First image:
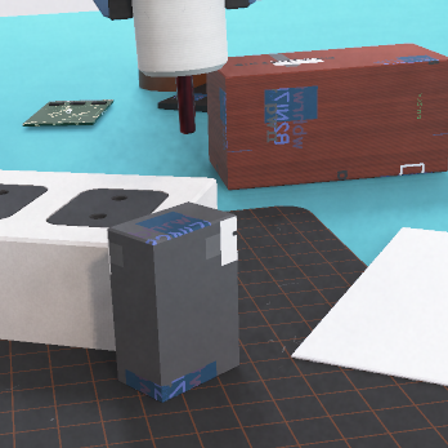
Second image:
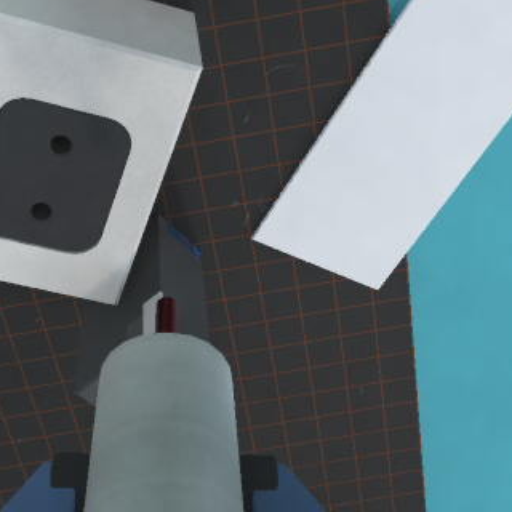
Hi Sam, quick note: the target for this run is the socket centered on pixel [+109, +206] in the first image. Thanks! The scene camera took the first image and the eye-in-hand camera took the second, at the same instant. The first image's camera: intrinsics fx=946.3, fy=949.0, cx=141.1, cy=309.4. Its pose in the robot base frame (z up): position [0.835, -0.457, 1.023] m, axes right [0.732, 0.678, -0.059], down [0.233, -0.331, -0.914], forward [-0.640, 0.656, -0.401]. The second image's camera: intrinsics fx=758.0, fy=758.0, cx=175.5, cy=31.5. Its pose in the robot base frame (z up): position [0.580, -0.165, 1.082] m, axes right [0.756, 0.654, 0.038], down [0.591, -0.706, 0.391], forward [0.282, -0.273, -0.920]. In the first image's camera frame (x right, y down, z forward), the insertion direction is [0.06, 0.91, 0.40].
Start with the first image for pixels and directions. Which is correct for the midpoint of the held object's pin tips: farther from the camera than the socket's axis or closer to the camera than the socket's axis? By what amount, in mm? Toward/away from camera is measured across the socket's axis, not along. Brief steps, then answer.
The first image: leading end at (188, 125), socket at (109, 206)
The second image: leading end at (166, 339), socket at (50, 179)
Let g be the gap along the axis, d the offset away from the first image's camera, and s the offset to the right in the first image
s ≈ 25.1 mm
In the first image it looks 21.2 mm out along the axis: 0.95 g + 0.3 d - 0.01 s = 21.2
In the second image it looks 28.0 mm out along the axis: 0.57 g - 0.79 d - 0.22 s = 28.0
Solving: g = 29.3 mm, d = -21.3 mm
Answer: closer, 21.3 mm
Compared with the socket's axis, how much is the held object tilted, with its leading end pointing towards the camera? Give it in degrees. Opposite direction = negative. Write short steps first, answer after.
If it were straight, the held object would be seen about 77° from end-on
It's seen about 78° from end-on
Its rear end leans 78 - 77 = 1° farther from the camera, so its leading end points closer to the camera
Answer: 1
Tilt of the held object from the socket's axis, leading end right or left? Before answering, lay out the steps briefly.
Leading end at (188, 125)
30 mm back along its center line: (179, 15)
If it were straight, that would be at (183, 15)
The difference has a component of 3.9 px left
At about 3.69 px/mm, that's 3.9 / 3.69 = 1.1 mm
Its rear end leans asin(1.1 / 30) = 2° that way, so its leading end points right
Answer: right
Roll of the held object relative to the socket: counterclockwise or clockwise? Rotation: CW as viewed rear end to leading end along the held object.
counterclockwise
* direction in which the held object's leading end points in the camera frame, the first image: [0.09, 0.92, 0.38]
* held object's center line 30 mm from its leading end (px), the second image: (164, 471)
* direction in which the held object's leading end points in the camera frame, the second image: [0.00, -0.38, 0.93]
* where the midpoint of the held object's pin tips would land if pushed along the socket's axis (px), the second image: (163, 248)
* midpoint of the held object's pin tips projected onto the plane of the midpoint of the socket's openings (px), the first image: (192, 223)
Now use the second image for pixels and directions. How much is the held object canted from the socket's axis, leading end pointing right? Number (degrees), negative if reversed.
2
